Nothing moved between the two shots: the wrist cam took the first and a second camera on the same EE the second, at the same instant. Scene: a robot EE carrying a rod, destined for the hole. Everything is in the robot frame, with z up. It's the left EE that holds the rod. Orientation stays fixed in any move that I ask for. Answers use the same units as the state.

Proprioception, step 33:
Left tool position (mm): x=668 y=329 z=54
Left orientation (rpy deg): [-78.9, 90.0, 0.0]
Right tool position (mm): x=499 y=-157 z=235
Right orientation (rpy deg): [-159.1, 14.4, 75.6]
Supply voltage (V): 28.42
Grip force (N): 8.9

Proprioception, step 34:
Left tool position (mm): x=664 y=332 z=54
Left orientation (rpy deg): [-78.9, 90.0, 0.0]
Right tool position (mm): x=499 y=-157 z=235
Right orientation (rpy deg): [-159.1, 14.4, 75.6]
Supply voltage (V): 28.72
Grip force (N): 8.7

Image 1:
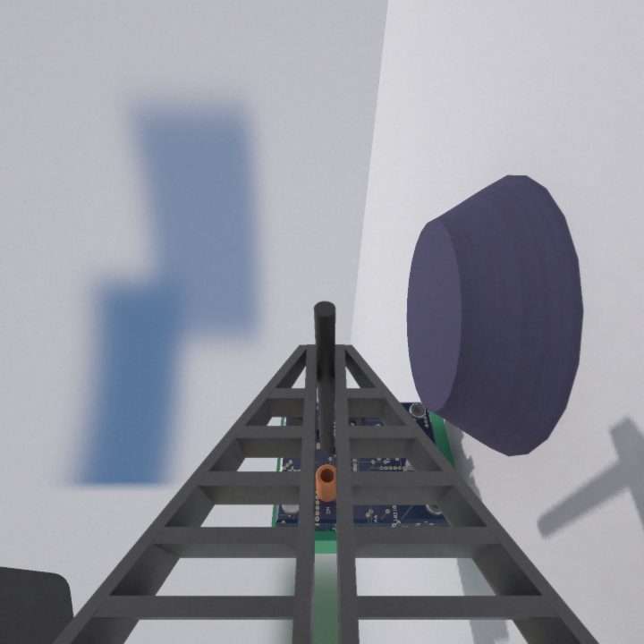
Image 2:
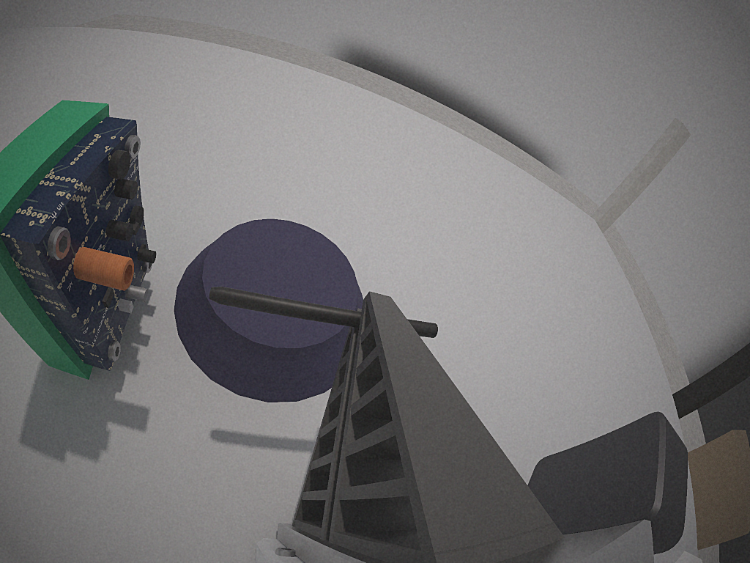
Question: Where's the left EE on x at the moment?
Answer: 664
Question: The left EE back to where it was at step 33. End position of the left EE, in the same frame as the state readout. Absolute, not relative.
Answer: x=668 y=329 z=54
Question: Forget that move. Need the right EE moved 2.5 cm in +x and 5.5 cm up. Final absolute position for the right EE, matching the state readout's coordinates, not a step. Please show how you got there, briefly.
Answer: Now at x=499 y=-157 z=235
Move by x=25 y=0 z=55
x: 499 + 25 = 524
y: -157 + 0 = -157
z: 235 + 55 = 290
Answer: x=524 y=-157 z=290
